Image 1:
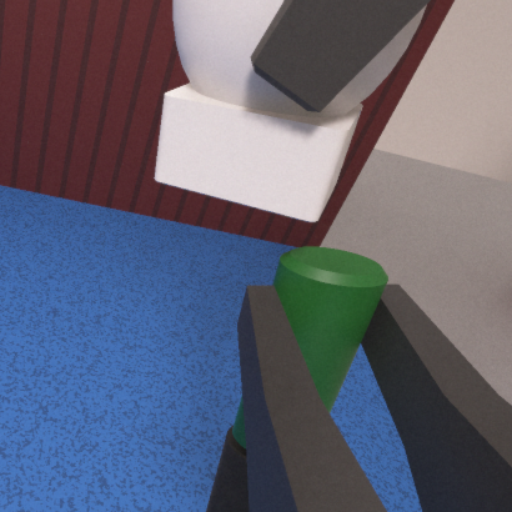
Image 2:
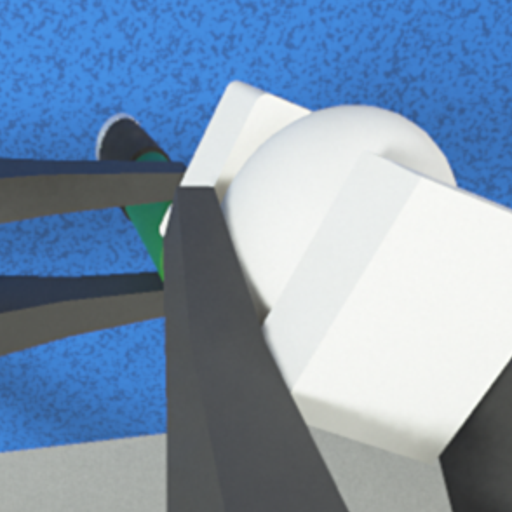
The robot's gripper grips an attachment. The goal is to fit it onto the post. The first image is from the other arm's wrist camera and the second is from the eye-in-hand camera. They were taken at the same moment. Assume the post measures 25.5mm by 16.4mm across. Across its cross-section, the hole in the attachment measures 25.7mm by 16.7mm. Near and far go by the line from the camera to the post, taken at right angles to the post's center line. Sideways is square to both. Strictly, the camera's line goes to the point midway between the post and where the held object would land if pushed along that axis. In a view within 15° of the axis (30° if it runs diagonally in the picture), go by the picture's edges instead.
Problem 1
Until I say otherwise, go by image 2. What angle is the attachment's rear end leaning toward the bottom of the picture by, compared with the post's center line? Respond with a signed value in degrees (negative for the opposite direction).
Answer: +1
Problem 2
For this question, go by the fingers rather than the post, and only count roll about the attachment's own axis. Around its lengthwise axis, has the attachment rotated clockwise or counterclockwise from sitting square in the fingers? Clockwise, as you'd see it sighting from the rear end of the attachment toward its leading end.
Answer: Clockwise
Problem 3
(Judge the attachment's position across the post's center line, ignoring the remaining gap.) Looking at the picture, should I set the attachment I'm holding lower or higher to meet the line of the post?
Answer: lower
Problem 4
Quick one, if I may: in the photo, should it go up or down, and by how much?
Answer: Down, 23.5 mm
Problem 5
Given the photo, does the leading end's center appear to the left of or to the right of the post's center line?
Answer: Right
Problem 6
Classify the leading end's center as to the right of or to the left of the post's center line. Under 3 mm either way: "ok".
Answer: Right
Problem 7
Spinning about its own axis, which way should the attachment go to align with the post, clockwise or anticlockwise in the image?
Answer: It should go anticlockwise.
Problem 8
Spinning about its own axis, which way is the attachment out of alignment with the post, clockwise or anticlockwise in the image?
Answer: It's out clockwise.
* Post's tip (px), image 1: (335, 260)
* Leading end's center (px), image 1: (247, 182)
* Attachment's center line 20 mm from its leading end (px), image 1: (268, 92)
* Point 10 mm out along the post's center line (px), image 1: (348, 222)
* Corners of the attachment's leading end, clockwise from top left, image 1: (151, 180), (195, 150), (336, 183), (316, 224)
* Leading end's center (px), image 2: (248, 180)
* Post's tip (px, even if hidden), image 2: (194, 256)
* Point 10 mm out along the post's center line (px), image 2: (204, 270)
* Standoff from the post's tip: 14.7 mm
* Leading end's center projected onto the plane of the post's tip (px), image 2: (229, 165)
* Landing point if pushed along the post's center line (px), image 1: (235, 238)
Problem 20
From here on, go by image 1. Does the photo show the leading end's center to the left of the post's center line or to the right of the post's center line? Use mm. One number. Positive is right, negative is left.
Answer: -24.4
